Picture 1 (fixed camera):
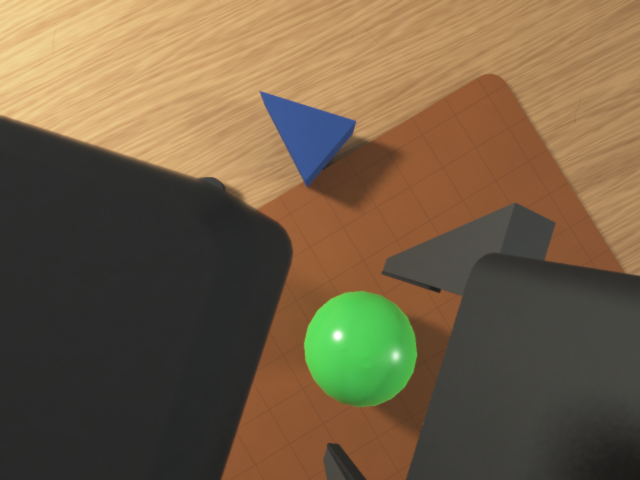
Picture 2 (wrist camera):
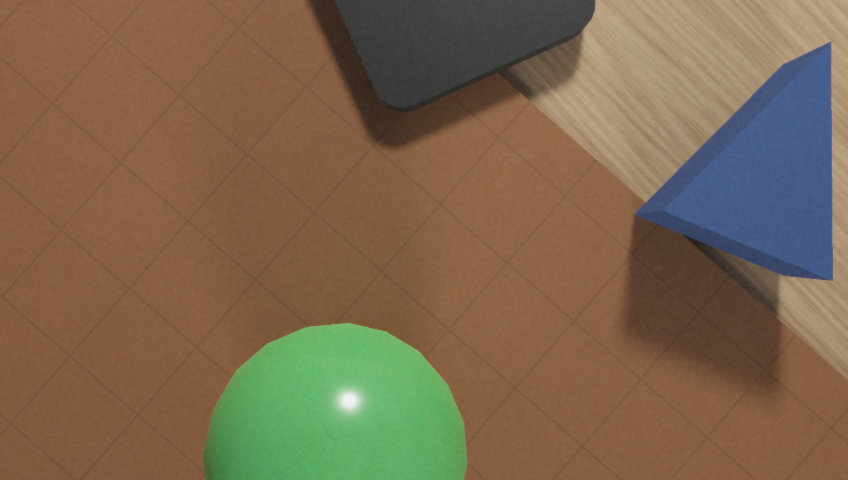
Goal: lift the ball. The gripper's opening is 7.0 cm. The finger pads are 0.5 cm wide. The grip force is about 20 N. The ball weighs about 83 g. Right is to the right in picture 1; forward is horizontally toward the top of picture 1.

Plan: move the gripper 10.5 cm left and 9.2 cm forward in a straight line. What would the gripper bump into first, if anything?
Nothing
